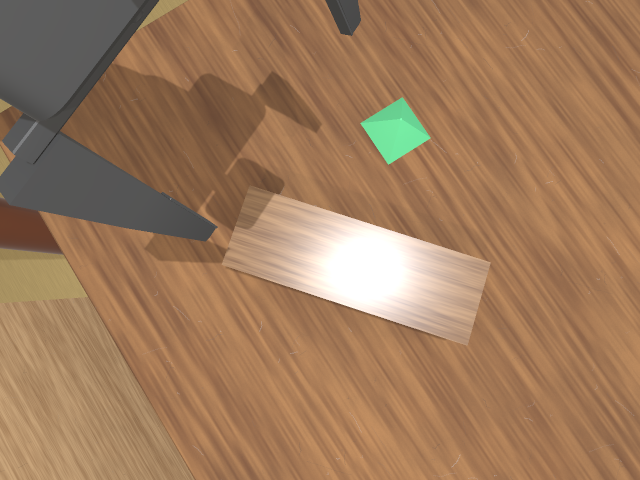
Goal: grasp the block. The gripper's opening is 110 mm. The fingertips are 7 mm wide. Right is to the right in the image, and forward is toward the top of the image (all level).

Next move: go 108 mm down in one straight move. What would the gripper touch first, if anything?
The block
